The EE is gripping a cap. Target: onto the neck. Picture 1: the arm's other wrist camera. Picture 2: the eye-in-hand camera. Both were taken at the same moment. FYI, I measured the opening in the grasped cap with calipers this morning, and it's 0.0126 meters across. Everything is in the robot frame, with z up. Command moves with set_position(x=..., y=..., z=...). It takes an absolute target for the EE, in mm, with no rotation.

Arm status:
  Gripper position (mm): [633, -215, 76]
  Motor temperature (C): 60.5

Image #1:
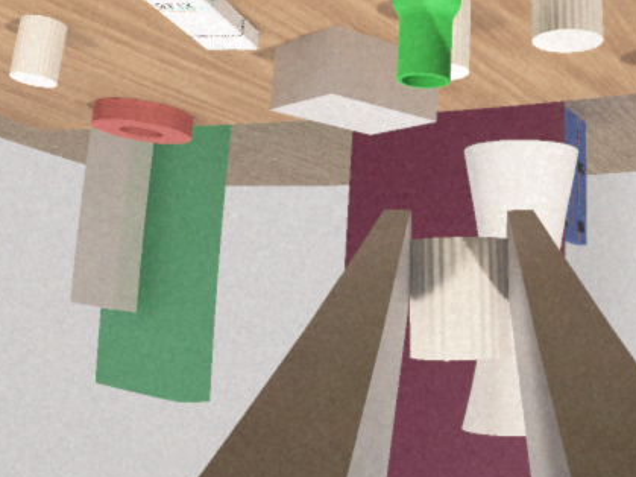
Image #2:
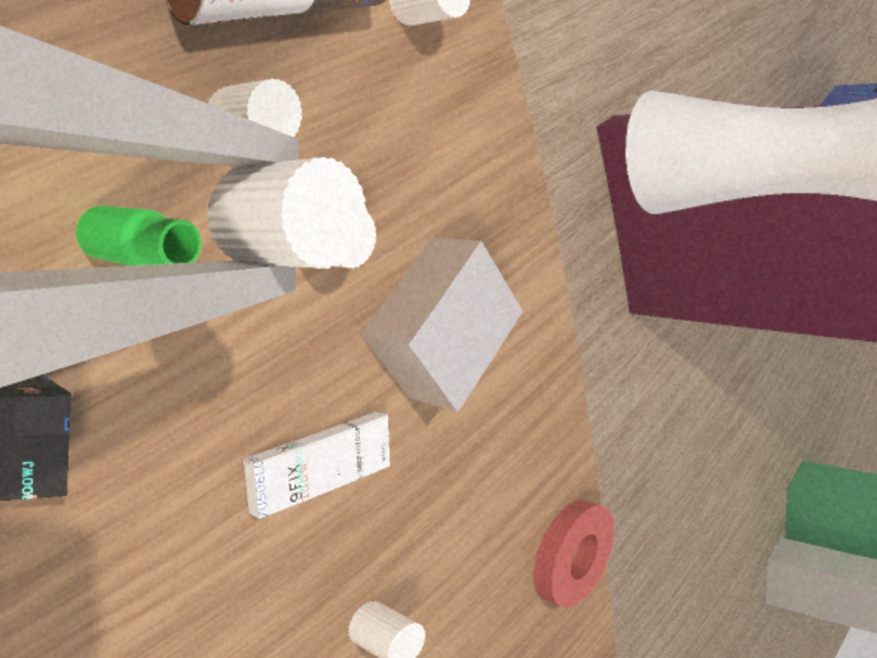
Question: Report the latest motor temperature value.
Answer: 60.5 C
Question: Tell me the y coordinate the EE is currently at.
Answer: -215
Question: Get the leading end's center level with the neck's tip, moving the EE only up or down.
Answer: set_position(x=633, y=-215, z=45)
